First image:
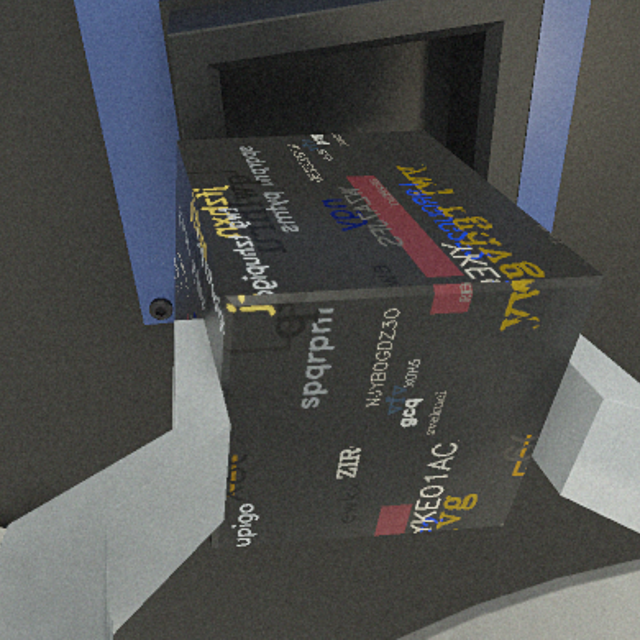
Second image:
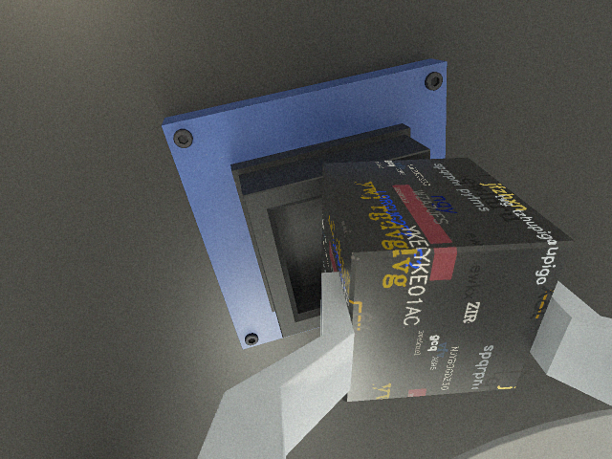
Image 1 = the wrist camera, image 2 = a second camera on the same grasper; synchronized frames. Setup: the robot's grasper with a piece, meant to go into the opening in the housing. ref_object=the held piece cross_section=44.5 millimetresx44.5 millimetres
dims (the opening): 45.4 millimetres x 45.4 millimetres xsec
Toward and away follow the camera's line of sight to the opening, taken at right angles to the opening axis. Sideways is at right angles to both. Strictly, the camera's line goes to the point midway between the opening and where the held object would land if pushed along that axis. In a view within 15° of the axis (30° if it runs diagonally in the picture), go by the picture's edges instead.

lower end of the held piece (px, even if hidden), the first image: (288, 242)
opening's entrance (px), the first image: (352, 173)
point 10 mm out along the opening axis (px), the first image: (363, 198)
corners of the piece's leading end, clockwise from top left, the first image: (180, 142), (416, 133), (377, 324), (177, 336)
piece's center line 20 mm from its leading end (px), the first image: (319, 301)
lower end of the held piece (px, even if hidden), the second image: (388, 223)
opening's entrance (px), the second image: (350, 252)
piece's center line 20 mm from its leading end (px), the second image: (406, 257)
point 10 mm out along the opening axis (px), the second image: (359, 268)
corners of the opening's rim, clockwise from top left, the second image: (274, 212), (408, 178), (411, 285), (299, 317)
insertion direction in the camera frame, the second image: [-0.21, -0.47, 0.86]
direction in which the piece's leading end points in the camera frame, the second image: [-0.08, -0.50, 0.86]
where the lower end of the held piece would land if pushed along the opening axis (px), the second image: (383, 217)
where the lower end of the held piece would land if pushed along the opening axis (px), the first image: (285, 229)

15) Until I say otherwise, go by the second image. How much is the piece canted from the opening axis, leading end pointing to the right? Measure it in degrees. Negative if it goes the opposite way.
+7

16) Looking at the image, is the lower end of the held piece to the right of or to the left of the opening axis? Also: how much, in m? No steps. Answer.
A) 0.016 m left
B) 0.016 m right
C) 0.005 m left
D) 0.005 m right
B

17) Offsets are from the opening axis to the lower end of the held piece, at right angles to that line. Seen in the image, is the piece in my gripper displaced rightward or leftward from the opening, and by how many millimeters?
Rightward, 16 mm

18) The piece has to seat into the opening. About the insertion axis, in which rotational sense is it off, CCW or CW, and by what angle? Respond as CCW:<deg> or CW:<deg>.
CW:9

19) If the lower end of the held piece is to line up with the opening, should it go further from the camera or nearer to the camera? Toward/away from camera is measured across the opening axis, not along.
further
